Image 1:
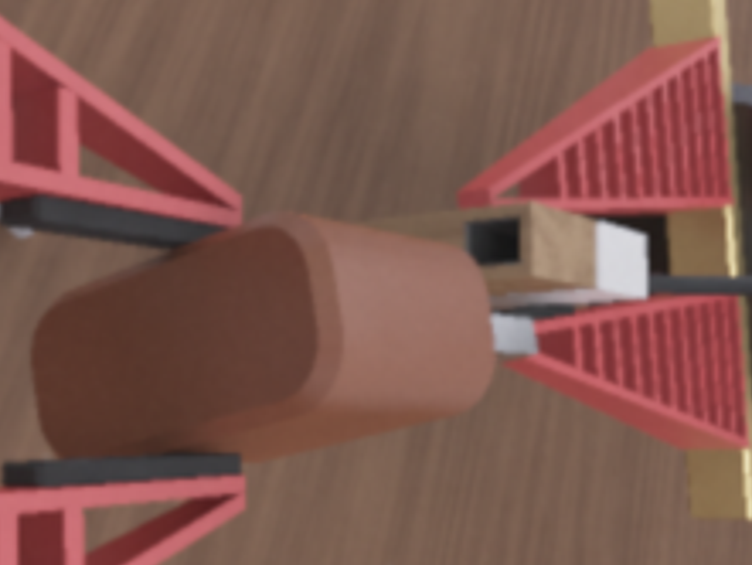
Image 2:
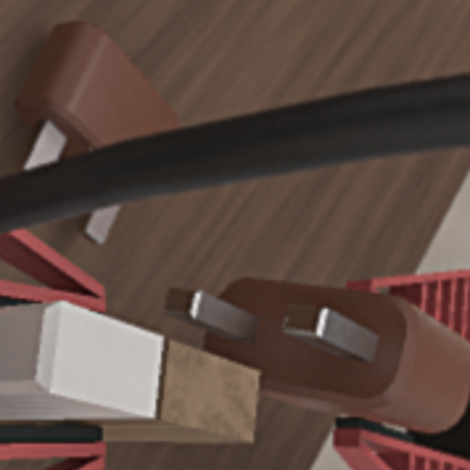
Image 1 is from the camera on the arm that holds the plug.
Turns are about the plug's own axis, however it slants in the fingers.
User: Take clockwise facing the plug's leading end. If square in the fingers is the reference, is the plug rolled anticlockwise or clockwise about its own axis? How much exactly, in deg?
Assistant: Clockwise, 10°
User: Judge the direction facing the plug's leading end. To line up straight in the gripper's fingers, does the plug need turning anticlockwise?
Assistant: Yes
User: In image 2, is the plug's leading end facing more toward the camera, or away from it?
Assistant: Toward
